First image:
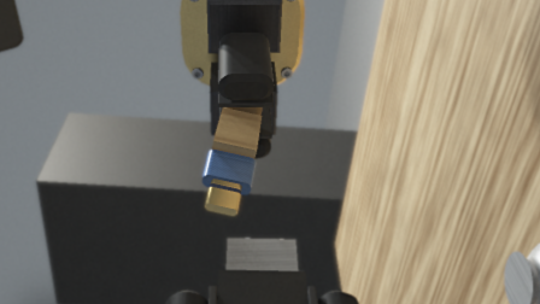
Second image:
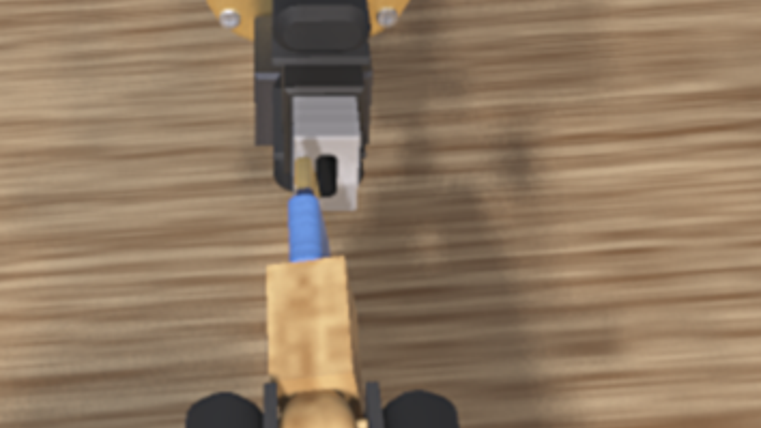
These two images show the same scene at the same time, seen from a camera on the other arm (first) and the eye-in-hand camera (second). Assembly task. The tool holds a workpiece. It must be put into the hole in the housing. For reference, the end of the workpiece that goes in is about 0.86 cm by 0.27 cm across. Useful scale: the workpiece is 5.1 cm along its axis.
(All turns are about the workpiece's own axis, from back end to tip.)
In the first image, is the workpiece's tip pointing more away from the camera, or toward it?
toward
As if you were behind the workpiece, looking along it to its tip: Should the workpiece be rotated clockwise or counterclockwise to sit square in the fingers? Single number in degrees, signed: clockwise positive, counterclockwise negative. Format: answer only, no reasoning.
10
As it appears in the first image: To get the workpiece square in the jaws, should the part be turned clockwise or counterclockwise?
counterclockwise
